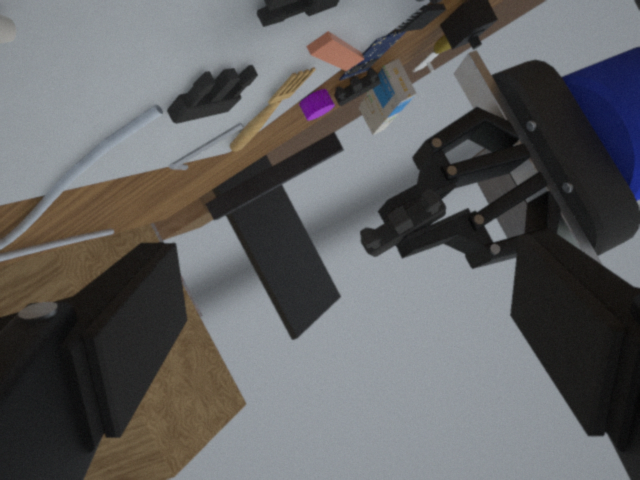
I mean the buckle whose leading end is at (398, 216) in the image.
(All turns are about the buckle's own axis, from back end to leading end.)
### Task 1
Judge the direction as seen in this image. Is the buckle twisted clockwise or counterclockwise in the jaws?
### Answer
counterclockwise

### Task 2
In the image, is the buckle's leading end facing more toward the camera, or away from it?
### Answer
toward
